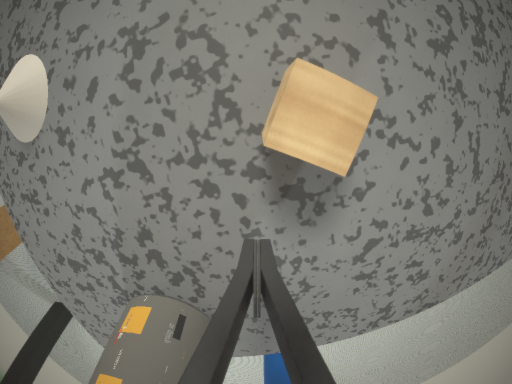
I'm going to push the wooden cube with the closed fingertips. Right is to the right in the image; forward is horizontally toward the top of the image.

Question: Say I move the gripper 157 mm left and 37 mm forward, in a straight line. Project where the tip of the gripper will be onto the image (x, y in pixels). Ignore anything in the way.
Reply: [13, 180]

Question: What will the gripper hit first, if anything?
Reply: Nothing
